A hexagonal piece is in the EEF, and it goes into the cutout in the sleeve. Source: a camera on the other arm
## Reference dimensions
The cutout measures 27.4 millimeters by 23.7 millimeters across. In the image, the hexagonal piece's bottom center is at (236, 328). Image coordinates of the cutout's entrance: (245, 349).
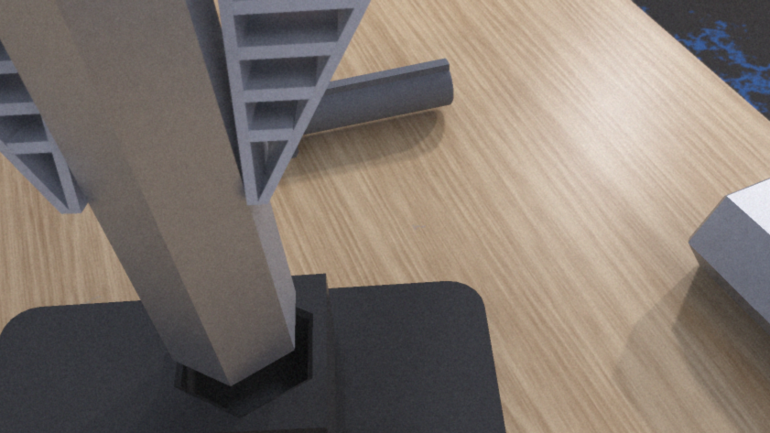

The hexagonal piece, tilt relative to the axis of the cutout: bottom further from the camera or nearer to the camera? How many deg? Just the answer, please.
1.0° further

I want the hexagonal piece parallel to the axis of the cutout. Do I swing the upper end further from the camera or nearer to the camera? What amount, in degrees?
1.0° further

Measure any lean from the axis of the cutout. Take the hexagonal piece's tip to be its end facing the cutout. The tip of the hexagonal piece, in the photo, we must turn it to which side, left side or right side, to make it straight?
left

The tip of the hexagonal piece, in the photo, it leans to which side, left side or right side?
right

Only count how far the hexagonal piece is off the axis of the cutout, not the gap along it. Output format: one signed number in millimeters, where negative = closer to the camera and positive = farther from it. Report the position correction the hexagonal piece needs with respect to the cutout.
-1.5
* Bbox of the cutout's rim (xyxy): [180, 295, 307, 409]
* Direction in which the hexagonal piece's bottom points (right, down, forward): [0.14, 0.62, 0.77]
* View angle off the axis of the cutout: 36.4°
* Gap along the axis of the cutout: 4.8 mm
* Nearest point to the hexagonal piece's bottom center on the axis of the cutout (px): (240, 334)
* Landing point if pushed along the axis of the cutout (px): (241, 343)
